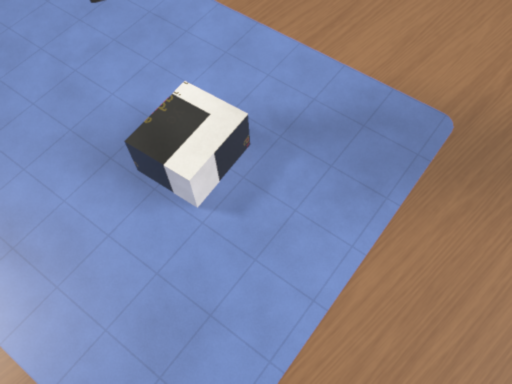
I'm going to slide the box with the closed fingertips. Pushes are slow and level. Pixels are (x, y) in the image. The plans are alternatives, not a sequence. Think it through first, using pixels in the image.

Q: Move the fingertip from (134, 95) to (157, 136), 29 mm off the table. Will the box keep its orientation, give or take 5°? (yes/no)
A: Center of mass: (190, 143)
Looking along the push, its line passes 20 mm right of the center of mass.
Pushing on the right turns it counterclockwise.
Answer: no

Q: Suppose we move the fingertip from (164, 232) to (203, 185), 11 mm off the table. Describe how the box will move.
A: Center of mass: (190, 143)
Looking along the push, its line passes 26 mm right of the center of mass.
Pushing on the right turns it counterclockwise.
Answer: It slides, and turns counterclockwise by about 25° (seen from above).

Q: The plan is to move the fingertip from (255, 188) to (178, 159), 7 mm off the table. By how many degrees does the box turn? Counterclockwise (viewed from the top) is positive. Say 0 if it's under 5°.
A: Center of mass: (190, 143)
Looking along the push, its line passes 10 mm left of the center of mass.
Pushing on the left turns it clockwise.
Answer: -36

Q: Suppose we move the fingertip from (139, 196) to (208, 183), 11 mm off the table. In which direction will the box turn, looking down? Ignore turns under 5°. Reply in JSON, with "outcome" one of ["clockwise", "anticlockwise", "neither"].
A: Center of mass: (190, 143)
Looking along the push, its line passes 32 mm right of the center of mass.
Pushing on the right turns it counterclockwise.
Answer: {"outcome": "anticlockwise"}

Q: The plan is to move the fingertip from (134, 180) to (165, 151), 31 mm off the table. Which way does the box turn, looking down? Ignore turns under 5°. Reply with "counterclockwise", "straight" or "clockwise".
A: Center of mass: (190, 143)
The line of the push goes through the center of mass.
That leaves almost no lever to turn it.
Answer: straight

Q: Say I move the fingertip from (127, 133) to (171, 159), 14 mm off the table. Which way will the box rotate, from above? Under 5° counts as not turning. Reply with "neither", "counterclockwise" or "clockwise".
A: Center of mass: (190, 143)
Looking along the push, its line passes 17 mm right of the center of mass.
Pushing on the right turns it counterclockwise.
Answer: counterclockwise
